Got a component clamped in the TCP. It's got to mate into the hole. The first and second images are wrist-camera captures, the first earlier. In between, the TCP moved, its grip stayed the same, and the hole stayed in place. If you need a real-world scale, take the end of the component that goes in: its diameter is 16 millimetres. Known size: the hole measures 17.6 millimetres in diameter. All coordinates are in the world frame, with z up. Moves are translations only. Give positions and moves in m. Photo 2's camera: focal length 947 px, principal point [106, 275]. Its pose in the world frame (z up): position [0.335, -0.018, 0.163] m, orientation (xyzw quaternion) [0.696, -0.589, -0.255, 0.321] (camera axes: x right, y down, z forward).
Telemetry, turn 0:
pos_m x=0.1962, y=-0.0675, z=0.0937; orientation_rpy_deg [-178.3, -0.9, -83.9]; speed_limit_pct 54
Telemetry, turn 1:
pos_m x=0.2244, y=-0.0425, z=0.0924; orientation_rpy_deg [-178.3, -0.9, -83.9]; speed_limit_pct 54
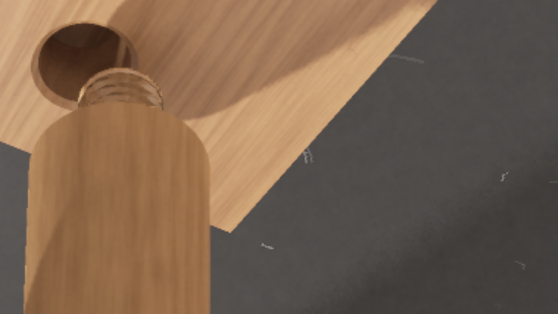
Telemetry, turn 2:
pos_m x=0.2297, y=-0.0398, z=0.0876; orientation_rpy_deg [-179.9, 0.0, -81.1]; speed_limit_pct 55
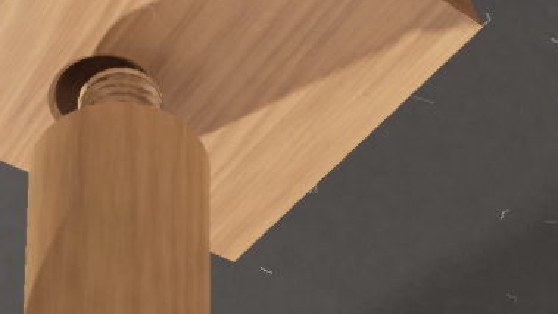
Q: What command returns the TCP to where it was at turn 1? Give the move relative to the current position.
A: x=-0.0053, y=-0.0027, z=0.0048
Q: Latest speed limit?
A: 55%
